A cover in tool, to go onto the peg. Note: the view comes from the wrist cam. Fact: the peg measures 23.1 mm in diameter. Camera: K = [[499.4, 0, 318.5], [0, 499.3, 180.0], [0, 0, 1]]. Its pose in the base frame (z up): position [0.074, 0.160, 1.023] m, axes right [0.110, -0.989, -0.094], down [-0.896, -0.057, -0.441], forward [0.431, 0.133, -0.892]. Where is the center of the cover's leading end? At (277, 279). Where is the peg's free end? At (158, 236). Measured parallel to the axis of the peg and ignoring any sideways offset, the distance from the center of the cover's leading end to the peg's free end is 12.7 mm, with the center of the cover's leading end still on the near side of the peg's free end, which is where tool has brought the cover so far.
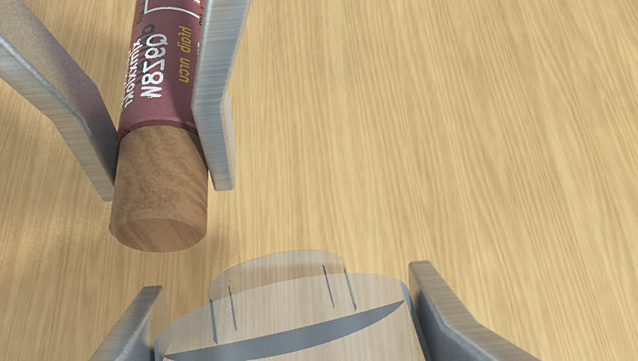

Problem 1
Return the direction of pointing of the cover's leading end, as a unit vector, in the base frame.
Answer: [0.94, 0.34, -0.05]

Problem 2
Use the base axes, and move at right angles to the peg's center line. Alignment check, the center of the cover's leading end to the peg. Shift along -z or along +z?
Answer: +z

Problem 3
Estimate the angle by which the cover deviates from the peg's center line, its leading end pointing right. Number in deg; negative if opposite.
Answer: -8

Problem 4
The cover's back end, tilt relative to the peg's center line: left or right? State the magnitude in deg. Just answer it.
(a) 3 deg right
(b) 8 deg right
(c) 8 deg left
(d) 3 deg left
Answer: b

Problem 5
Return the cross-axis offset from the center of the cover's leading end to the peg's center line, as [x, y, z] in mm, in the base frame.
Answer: [-5.4, 27.5, 5.7]

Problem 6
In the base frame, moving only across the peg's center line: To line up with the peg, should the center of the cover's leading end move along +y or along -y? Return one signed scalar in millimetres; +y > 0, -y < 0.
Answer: +28

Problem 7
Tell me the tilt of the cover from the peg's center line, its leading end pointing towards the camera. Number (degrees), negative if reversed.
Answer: -1

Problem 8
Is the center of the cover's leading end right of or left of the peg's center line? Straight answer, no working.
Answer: right

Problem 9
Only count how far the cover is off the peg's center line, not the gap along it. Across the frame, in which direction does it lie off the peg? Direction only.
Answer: right
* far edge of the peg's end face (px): (162, 252)
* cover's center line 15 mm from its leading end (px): (289, 342)
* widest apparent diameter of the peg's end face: 85 px
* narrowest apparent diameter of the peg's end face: 34 px
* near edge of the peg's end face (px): (154, 218)
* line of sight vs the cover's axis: 70 deg
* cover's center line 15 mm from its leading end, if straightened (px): (280, 343)
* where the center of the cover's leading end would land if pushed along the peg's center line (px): (275, 231)
